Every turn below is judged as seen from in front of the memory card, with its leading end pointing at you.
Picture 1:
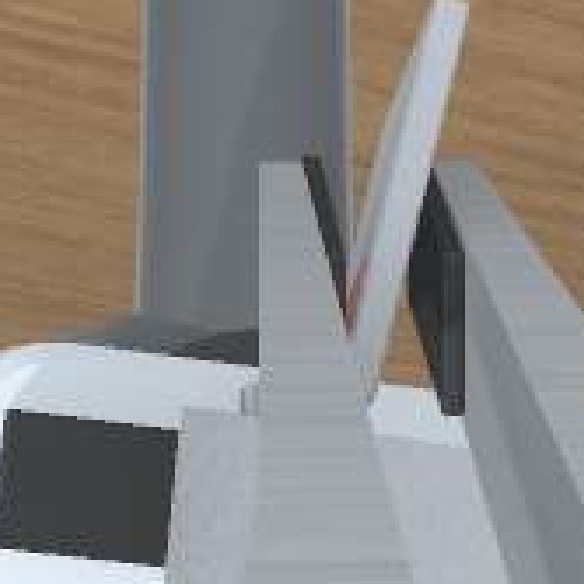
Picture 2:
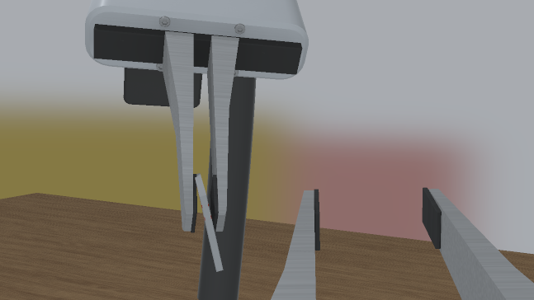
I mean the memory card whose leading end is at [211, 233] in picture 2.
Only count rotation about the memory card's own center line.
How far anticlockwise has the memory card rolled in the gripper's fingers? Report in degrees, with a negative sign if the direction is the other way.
17
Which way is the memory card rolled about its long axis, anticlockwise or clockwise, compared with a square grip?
Anticlockwise
